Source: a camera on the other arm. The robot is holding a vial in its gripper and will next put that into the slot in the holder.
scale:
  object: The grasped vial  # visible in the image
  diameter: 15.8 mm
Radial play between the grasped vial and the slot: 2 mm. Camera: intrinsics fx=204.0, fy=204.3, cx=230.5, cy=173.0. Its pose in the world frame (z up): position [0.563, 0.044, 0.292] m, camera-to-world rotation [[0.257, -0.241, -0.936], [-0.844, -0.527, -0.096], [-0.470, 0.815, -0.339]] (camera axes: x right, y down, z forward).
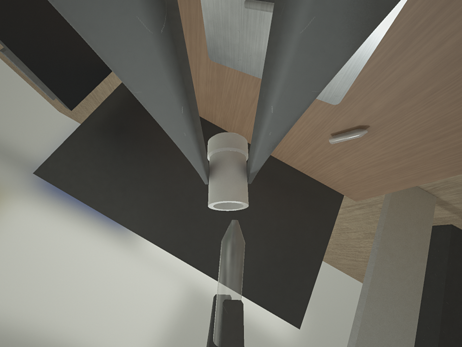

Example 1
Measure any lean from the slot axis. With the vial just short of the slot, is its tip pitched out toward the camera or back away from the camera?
Out toward the camera

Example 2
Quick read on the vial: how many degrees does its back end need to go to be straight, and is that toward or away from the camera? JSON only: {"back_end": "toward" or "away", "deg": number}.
{"back_end": "toward", "deg": 13}

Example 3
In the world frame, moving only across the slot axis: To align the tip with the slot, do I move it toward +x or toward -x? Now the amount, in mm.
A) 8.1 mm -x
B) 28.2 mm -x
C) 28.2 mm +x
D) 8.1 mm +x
D

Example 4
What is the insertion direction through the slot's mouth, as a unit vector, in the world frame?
[-0.14, 0.46, -0.88]

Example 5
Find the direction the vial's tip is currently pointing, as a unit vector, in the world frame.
[0.10, 0.43, -0.90]

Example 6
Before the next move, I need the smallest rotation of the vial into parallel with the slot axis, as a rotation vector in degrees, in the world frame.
[2, 12, 6]

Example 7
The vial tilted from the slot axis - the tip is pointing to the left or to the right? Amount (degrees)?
right, 6°

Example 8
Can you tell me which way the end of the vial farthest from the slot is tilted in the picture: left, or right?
Left

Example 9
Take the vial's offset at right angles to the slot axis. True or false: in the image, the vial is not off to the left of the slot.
True

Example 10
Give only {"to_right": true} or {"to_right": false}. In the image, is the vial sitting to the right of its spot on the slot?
{"to_right": true}

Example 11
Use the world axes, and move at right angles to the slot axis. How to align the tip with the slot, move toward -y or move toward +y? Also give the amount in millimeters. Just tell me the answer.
+y, 6.4 mm

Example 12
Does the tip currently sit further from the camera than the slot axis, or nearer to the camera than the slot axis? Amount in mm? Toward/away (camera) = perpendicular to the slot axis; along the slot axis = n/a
Hard to tell from this view: somewhere between 6.0 mm further and 18.0 mm further. A closer look or another angle would help.

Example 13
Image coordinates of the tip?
(235, 220)

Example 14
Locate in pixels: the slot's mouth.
(228, 206)

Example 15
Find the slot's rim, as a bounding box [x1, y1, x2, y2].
[213, 202, 243, 209]

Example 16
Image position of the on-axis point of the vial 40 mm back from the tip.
(230, 283)

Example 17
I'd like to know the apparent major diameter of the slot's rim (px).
30 px

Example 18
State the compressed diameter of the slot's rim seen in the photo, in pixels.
7 px

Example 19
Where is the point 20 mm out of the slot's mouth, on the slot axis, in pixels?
(228, 238)

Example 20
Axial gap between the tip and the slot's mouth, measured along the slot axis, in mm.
7.2 mm

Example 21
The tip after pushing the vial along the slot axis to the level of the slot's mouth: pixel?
(234, 209)

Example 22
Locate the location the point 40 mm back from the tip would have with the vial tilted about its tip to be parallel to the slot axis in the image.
(236, 287)
